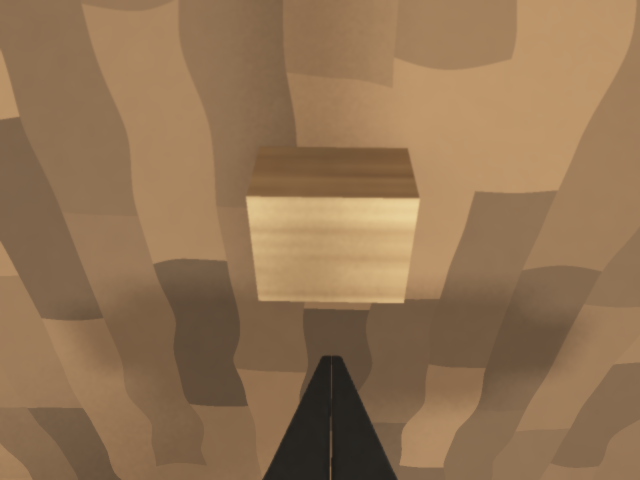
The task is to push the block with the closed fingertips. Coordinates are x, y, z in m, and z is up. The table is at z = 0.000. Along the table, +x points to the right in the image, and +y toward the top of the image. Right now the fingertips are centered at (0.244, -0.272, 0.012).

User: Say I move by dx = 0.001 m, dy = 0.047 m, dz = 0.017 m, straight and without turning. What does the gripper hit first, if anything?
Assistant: Nothing

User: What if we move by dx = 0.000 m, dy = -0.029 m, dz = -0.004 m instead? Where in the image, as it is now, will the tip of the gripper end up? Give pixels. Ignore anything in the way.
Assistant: (330, 410)

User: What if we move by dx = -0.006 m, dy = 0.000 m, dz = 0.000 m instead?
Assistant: (306, 362)
